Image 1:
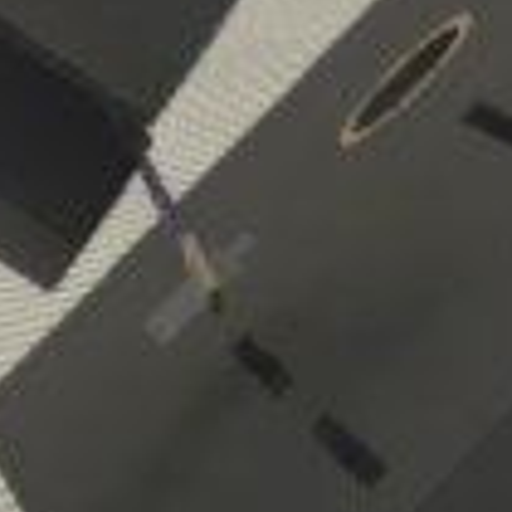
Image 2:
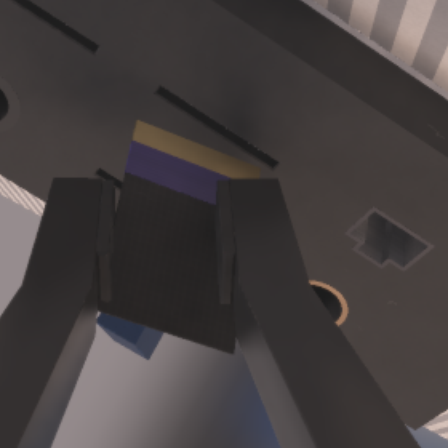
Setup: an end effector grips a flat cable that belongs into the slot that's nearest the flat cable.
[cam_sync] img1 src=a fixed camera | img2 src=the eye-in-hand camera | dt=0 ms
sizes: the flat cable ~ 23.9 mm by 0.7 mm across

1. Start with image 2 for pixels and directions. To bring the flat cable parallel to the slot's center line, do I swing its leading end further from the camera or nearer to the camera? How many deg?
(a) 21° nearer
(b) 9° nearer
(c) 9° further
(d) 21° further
d
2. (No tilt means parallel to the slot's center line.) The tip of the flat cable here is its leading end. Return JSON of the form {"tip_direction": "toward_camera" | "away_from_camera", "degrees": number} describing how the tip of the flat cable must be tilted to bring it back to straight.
{"tip_direction": "away_from_camera", "degrees": 21}
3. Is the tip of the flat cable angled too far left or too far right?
Too far left
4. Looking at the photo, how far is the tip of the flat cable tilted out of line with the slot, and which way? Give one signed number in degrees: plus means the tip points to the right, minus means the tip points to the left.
-9°
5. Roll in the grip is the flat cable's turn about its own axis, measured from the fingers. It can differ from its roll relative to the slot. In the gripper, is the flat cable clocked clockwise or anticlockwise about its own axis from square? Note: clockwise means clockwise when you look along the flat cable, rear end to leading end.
clockwise
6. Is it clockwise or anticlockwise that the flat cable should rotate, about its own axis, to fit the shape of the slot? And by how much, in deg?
0°
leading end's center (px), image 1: (216, 302)
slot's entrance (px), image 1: (259, 364)
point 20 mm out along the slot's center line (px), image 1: (58, 166)
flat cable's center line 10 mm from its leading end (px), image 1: (149, 176)
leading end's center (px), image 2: (199, 145)
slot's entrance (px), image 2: (217, 128)
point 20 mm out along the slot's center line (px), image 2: (191, 200)
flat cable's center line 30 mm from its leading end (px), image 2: (170, 309)
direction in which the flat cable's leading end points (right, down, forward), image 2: [0.17, -0.86, 0.48]
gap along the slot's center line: 5.6 mm
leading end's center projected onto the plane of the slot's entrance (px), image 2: (206, 126)
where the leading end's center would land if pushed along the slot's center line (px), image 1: (272, 357)
